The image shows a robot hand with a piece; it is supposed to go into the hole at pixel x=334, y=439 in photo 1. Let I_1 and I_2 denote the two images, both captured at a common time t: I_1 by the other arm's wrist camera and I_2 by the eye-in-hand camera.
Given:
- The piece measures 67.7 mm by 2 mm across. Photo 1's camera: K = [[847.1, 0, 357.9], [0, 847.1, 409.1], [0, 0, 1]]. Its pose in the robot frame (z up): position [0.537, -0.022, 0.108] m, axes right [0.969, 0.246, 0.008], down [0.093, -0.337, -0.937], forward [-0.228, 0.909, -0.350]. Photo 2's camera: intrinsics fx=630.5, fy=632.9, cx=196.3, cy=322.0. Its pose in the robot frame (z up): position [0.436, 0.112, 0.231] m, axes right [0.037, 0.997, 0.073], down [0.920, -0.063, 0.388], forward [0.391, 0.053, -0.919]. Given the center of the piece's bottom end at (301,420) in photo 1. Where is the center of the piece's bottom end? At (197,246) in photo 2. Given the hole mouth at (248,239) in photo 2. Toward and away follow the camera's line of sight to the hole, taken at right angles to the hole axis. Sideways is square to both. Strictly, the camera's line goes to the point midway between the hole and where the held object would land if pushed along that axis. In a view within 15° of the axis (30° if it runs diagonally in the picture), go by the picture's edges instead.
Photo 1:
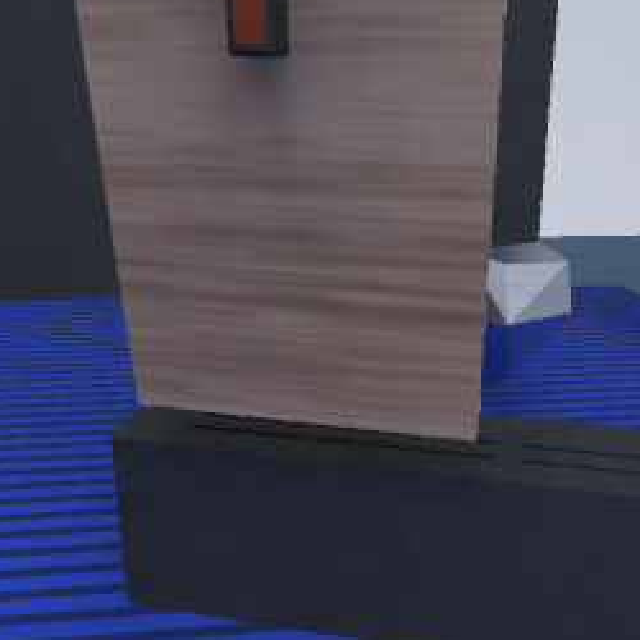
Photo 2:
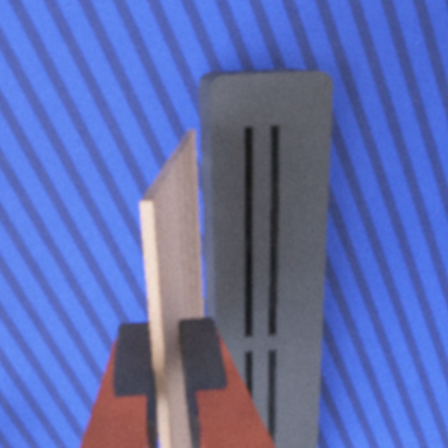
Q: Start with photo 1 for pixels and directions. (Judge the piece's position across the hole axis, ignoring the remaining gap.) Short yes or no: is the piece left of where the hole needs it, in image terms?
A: Yes
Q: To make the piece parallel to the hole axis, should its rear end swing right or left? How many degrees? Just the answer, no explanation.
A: right, 1.6°
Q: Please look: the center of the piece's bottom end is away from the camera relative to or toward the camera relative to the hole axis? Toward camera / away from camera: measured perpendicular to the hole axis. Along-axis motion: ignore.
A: toward
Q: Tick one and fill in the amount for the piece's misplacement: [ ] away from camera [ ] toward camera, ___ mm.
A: Toward camera, 15.9 mm
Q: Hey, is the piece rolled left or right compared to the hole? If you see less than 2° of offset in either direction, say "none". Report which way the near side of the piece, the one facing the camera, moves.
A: none
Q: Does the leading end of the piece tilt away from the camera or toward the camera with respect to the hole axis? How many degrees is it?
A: away, 8.4°
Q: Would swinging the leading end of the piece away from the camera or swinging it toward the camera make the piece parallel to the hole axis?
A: toward
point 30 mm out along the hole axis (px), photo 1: (334,303)
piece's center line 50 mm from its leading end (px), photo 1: (287,156)
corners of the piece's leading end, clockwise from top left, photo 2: (188,132), (195,131), (205,345), (199,345)
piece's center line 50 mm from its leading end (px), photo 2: (181,311)
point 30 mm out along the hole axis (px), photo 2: (265,268)
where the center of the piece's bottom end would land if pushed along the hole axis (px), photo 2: (195,236)
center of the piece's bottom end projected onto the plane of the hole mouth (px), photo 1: (302,470)
